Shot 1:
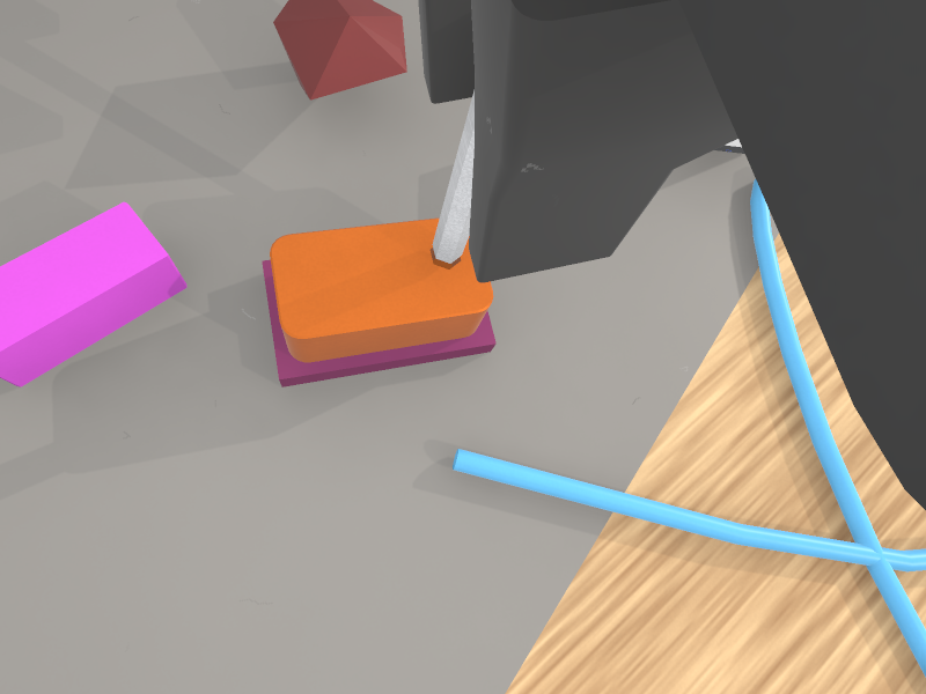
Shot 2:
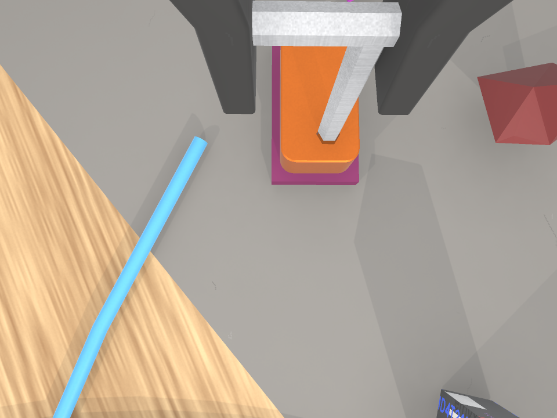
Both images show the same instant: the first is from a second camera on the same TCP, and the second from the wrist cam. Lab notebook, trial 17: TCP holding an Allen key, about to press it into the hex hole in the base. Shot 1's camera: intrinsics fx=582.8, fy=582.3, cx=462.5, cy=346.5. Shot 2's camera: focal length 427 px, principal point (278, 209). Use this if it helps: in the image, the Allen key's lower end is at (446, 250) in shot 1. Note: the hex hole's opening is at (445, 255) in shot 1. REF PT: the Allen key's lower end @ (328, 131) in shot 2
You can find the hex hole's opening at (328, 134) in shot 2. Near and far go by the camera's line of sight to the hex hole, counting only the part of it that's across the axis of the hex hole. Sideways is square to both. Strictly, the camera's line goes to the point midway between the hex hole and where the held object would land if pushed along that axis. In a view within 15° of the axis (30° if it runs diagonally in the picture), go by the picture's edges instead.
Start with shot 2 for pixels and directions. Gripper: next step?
It's lined up and straight, so push it straight in.
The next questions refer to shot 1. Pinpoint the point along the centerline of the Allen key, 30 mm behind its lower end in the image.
(468, 185)
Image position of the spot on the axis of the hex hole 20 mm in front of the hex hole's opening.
(458, 215)
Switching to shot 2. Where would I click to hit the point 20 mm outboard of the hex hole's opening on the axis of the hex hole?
(336, 115)
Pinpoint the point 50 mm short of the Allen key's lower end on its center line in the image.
(355, 70)
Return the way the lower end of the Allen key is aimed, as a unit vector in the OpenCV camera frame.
[-0.02, 0.13, 0.99]
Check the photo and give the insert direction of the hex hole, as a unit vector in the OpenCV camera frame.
[-0.01, 0.13, 0.99]
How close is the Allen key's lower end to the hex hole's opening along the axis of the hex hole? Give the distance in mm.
3 mm
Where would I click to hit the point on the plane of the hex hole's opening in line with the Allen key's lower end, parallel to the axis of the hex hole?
(327, 133)
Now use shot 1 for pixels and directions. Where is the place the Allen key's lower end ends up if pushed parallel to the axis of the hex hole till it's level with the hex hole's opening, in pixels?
(445, 255)
